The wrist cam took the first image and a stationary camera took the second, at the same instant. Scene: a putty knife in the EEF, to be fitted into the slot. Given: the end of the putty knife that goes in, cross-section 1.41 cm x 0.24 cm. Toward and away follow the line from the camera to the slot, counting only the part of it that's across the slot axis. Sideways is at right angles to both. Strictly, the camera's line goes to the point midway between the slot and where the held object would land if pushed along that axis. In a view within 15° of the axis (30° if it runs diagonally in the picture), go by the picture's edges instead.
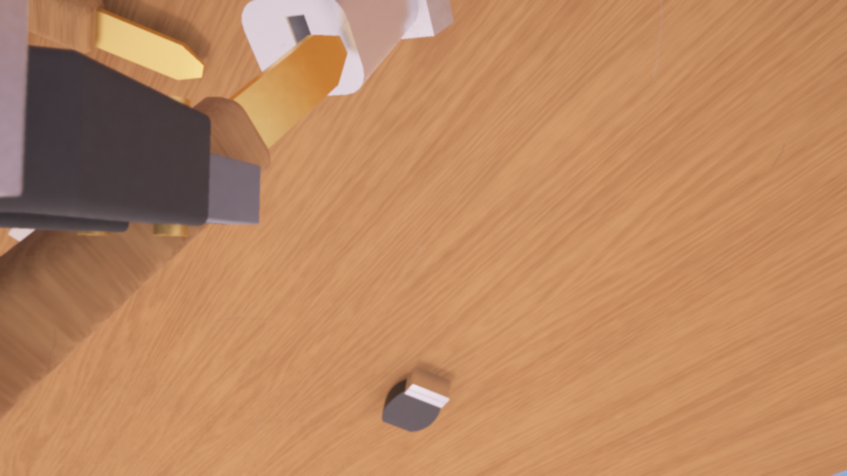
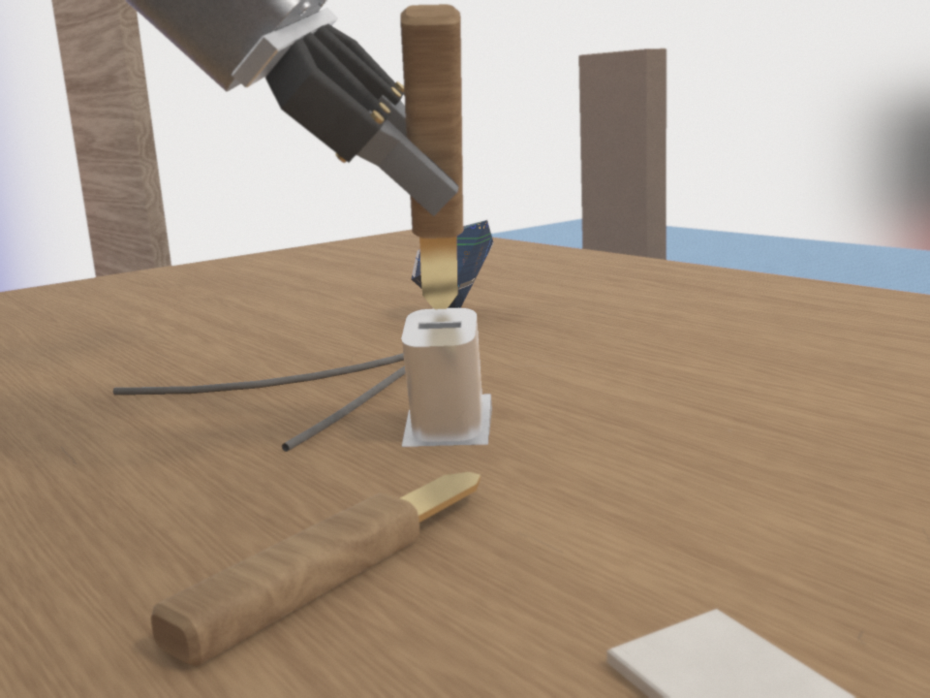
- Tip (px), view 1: [342, 44]
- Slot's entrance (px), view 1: [306, 47]
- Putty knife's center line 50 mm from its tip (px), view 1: [205, 161]
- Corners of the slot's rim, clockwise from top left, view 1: [286, 17], [303, 15], [325, 75], [309, 76]
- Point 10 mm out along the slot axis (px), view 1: [288, 64]
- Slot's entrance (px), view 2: [439, 325]
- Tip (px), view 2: [440, 308]
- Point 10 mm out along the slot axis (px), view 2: [437, 302]
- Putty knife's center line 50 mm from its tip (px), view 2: [436, 203]
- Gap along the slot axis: 1.5 mm
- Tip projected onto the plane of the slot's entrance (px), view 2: [440, 311]
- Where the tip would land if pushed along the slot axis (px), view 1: [344, 42]
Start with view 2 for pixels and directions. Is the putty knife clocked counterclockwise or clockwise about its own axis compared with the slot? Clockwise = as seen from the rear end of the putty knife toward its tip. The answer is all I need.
Counterclockwise
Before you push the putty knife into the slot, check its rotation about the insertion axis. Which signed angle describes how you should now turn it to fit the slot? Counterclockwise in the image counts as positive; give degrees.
-5°
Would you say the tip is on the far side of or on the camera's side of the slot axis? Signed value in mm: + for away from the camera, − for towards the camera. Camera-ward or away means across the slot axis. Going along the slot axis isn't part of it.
+12.2
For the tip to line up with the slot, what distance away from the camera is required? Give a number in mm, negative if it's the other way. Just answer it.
-12.2
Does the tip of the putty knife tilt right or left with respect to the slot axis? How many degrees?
Left, 2°
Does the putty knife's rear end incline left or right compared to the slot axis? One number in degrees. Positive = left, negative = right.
-2
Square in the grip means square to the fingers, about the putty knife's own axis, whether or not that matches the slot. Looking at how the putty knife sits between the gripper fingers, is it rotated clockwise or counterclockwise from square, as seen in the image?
Counterclockwise
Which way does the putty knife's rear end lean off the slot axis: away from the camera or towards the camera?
Towards
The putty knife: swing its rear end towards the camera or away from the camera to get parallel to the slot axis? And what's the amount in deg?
Away, 14°
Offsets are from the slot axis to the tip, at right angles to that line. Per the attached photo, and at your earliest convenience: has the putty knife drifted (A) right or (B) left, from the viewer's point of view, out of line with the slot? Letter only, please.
A
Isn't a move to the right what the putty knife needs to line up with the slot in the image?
No
